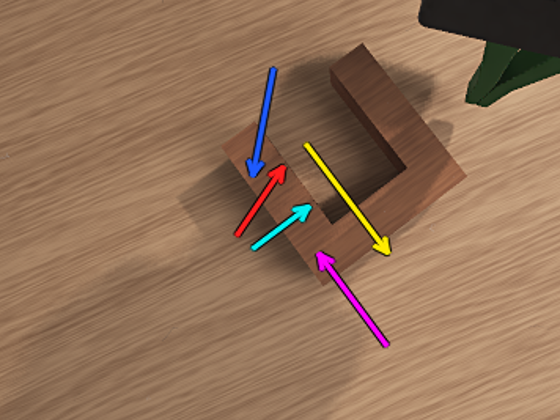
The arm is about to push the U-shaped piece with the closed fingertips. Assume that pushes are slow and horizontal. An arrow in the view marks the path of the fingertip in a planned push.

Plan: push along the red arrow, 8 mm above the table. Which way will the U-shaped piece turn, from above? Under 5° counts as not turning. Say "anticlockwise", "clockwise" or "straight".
clockwise
